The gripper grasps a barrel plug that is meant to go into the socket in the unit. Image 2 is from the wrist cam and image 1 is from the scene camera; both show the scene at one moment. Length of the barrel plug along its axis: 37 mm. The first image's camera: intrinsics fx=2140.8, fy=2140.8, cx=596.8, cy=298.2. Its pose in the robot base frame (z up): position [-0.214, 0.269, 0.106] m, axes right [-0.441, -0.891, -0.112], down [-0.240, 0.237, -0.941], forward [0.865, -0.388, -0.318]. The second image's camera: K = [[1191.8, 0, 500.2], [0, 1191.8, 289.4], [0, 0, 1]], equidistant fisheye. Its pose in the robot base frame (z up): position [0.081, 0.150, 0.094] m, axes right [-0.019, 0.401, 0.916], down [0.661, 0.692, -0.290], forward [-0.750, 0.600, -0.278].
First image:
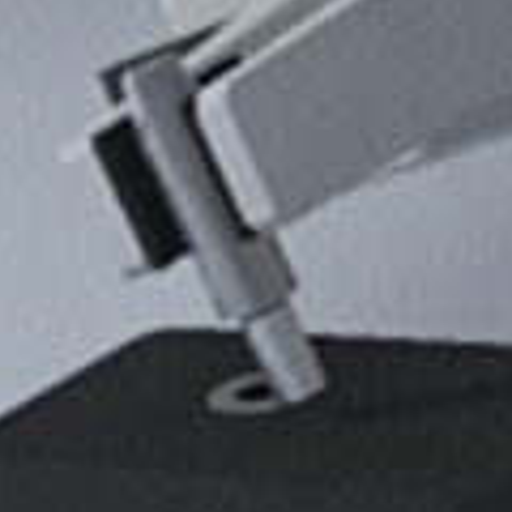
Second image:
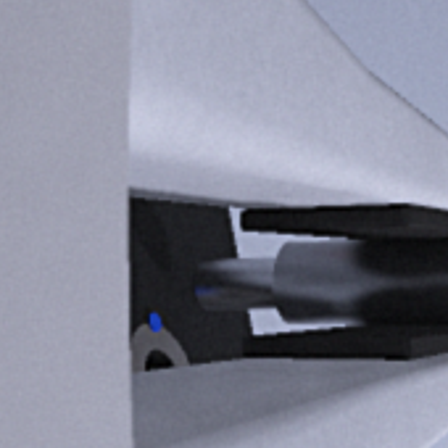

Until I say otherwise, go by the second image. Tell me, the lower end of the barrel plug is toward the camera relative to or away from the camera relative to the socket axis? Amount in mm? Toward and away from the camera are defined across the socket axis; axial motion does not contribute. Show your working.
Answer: The second image: leading end at (200, 284), socket at (162, 378)
The first image: leading end at (305, 399), socket at (262, 391)
Let g be the gap along the axis, d the offset away from the second image's camera, and s the offset downward in the second image
s ≈ -8.0 mm
In the second image it looks 7.1 mm out along the axis: 0.84 g + 0.54 d + 0.02 s = 7.1
In the first image it looks -1.5 mm out along the axis: 0.94 g - 0.32 d + 0.12 s = -1.5
Solving: g = 2.6 mm, d = 9.4 mm
Answer: away, 9.4 mm
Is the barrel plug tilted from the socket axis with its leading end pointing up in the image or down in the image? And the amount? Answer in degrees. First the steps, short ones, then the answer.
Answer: Leading end at (200, 284)
20 mm back along its center line: (371, 282)
If it were straight, that would be at (362, 226)
The difference has a component of 55.4 px down in the image
At about 9.83 px/mm, that's 55.4 / 9.83 = 5.6 mm
Its tail end leans asin(5.6 / 20) = 16° that way, so its leading end points up in the image
Answer: up, 16°
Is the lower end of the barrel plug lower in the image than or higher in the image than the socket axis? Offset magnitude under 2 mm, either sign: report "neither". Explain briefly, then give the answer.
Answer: Leading end at (200, 284), socket at (162, 378)
Gap along the axis ≈ 2.6 mm
Pushed straight in, it lands at (181, 290)
Its miss has a component of 76.2 px up in the image
Scale that way ≈ 9.47 px/mm
Offset = 76.2 / 9.47 = 8.0 mm
Answer: higher
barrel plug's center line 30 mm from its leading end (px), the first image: (180, 132)
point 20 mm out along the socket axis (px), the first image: (231, 215)
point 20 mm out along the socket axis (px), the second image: (330, 323)
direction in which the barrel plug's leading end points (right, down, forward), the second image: [-0.96, 0.01, 0.27]
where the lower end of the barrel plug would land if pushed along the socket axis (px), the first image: (308, 422)
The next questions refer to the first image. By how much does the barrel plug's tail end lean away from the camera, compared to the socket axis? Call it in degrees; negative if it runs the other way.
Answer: 7
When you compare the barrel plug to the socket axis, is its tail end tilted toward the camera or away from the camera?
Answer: away
